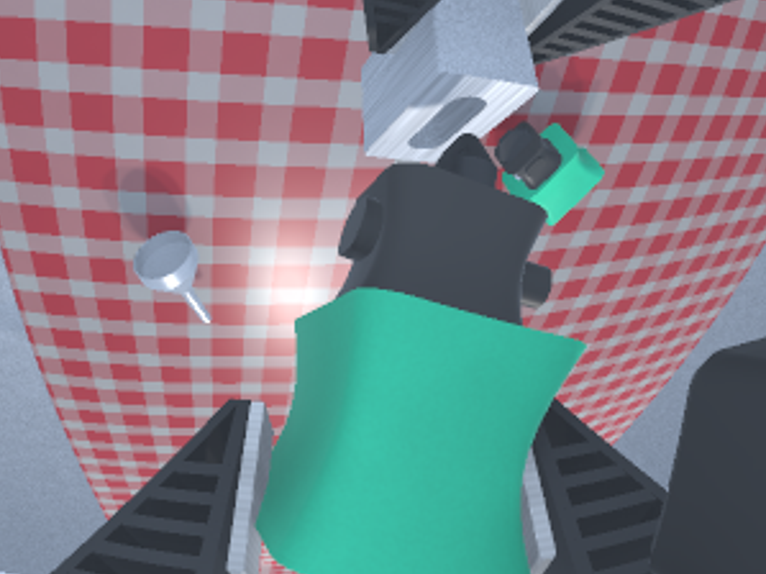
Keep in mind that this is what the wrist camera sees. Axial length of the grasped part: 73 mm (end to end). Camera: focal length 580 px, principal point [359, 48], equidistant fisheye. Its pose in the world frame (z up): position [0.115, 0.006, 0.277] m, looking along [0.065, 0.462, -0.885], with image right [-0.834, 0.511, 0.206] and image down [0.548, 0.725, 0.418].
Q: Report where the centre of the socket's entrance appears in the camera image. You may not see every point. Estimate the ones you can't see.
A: [445, 125]

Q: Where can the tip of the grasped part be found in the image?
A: [460, 145]

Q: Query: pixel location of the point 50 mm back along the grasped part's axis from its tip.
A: [399, 411]

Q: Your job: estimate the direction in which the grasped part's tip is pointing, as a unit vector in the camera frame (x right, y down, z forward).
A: [0.26, -0.77, 0.59]

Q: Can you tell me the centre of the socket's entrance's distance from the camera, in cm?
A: 12.3 cm

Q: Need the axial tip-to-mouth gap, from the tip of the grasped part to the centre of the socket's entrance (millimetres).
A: 8.9 mm

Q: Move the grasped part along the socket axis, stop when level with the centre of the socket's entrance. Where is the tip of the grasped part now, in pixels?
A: [455, 104]

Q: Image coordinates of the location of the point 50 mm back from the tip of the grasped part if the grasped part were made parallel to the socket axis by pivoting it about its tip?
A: [486, 416]

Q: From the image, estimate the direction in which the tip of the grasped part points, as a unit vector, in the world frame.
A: [-0.60, -0.15, -0.79]

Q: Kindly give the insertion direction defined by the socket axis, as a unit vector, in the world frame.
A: [-0.40, -0.37, -0.84]

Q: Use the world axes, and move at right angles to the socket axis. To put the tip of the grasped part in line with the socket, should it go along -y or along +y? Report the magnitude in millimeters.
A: +y, 7.0 mm

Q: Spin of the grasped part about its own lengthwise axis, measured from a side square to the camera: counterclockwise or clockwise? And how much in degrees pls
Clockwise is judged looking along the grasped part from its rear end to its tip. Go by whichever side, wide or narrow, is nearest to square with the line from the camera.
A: Clockwise, 20 deg

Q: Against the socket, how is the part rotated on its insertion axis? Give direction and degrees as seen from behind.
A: Anticlockwise 3°

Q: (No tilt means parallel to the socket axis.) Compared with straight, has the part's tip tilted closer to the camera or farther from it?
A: Farther from the camera.

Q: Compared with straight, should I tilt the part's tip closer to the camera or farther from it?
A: Closer to the camera.

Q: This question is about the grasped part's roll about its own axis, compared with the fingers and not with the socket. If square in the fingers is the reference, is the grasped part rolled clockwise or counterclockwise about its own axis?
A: Clockwise

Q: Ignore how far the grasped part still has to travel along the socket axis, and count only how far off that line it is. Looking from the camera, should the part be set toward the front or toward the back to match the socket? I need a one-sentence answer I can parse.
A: It should be set toward the back.

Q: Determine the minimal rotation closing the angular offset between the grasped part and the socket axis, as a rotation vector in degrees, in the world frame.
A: [-10, -11, 9]

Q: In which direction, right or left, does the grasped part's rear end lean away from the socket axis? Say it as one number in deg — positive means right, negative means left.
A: -16

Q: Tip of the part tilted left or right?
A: Right

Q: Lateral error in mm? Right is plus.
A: 2.6 mm

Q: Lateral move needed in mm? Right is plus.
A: -2.6 mm
